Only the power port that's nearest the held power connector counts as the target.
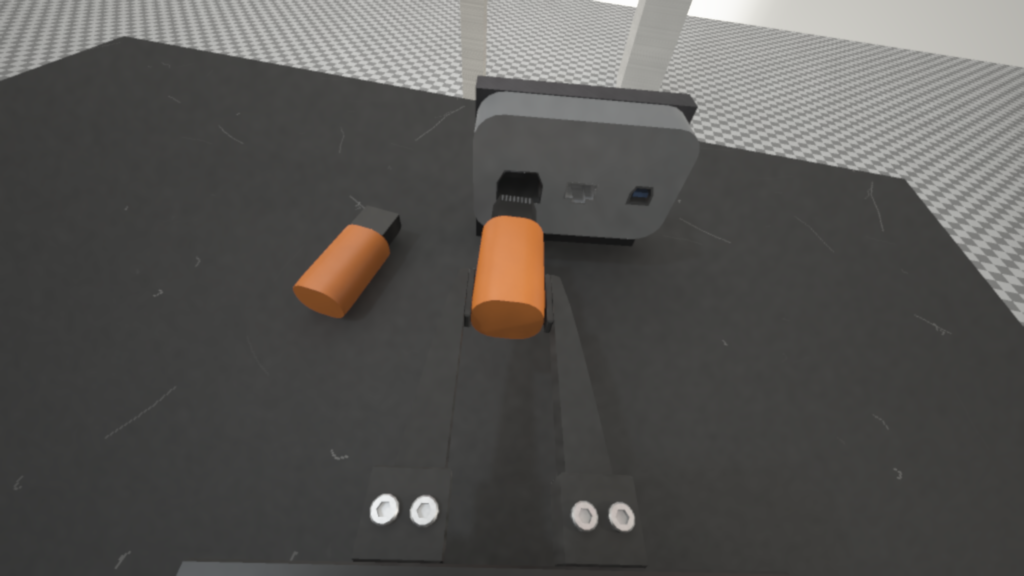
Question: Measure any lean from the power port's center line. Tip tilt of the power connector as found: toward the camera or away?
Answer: As found, the tip is tilted 4° away from the camera.

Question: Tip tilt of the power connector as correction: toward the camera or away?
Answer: As correction, the tip should be tilted 4° toward the camera.

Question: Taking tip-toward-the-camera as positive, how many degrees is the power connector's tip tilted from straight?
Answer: -4 degrees

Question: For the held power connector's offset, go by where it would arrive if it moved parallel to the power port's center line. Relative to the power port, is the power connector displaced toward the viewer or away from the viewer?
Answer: Away from the viewer

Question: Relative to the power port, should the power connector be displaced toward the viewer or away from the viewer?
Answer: Toward the viewer

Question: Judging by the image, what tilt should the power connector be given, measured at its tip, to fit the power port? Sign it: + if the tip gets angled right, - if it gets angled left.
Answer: -2°

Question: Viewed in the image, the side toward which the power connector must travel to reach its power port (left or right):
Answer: Right

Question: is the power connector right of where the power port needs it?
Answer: no

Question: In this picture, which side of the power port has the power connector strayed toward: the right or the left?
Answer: It has strayed toward the left.
